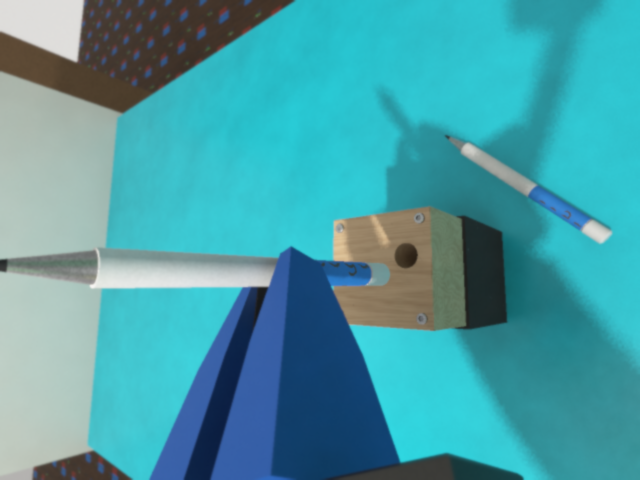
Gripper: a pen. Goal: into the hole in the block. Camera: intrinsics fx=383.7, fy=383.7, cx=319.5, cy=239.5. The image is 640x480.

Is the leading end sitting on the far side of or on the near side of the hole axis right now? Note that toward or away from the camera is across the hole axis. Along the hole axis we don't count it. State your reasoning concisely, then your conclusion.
Leading end at (382, 274), hole at (405, 255)
Gap along the axis ≈ 29.9 mm
Pushed straight in, it lands at (413, 277)
Its miss has a component of 10.4 px to the near side
Scale that way ≈ 1.82 px/mm
Offset = 10.4 / 1.82 = 5.7 mm
So: Near side
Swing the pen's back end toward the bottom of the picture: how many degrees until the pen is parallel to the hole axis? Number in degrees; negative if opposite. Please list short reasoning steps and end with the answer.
Leading end at (382, 274)
50 mm back along its center line: (294, 272)
If it were straight, that would be at (304, 268)
The difference has a component of 5.9 px toward the bottom of the picture
At about 2.92 px/mm, that's 5.9 / 2.92 = 2.0 mm
Its back end leans asin(2.0 / 50) = 2° that way, so its leading end points toward the top of the picture
So: -2
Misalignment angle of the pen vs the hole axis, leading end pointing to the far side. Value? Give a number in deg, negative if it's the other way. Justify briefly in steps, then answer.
If it were straight, the pen would be seen about 31° from end-on
It's seen about 37° from end-on
Its back end leans 37 - 31 = 6° to the far side, so its leading end points to the near side
So: -6
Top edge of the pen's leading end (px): (382, 265)
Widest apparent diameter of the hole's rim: 26 px
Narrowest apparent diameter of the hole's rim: 23 px
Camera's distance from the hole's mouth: 19.9 cm
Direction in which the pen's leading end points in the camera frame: [0.72, 0.08, 0.69]
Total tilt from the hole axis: 6°
